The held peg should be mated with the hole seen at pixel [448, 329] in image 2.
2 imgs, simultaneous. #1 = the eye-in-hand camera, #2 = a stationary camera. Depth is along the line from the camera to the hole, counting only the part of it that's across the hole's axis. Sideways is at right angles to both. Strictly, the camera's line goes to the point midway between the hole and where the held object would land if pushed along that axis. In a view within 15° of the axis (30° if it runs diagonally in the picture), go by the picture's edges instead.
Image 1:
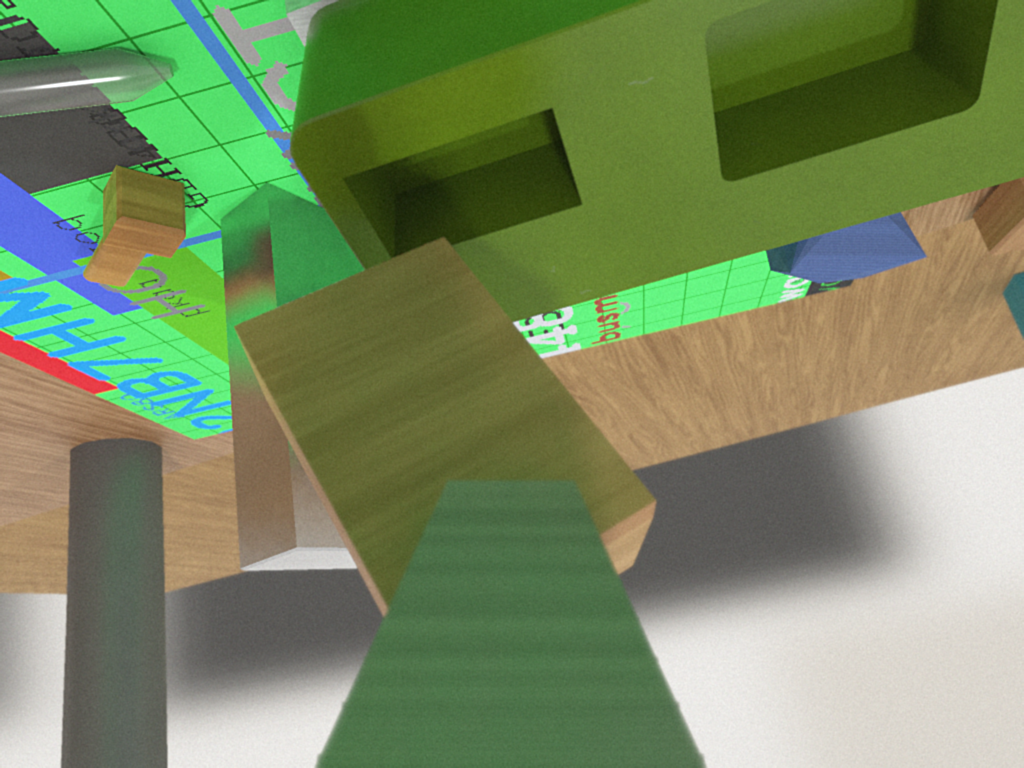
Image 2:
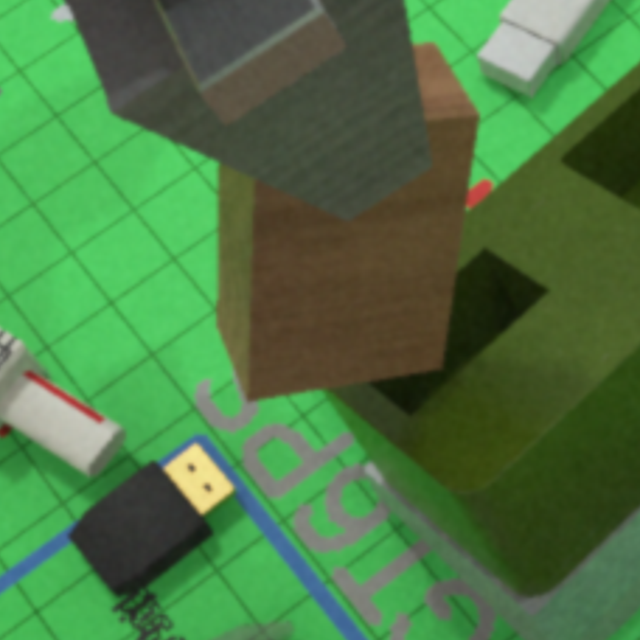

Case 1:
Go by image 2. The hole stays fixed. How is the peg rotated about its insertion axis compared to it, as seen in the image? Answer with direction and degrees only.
clockwise 18 degrees

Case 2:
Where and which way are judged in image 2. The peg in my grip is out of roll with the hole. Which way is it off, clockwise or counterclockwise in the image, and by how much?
Clockwise, by 18°.

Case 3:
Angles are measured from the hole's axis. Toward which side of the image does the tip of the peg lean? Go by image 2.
Left

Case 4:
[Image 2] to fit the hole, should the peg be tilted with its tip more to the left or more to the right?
right

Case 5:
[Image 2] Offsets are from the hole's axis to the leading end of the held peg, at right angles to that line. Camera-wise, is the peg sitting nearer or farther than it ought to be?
nearer
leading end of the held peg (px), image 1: (349, 314)
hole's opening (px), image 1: (466, 192)
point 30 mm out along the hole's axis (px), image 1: (477, 326)
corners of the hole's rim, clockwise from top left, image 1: (342, 178), (552, 107), (582, 204), (394, 263)
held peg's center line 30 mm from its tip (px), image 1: (444, 457)
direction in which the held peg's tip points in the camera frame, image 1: [-0.54, -0.70, 0.47]
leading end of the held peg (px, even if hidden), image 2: (329, 353)
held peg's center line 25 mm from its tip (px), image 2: (338, 238)
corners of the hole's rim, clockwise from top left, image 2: (348, 367), (485, 247), (550, 290), (410, 417)
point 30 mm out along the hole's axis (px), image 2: (385, 217)
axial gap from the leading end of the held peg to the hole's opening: 17.4 mm
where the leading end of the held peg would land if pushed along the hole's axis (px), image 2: (369, 413)
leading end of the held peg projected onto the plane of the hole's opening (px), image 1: (354, 240)
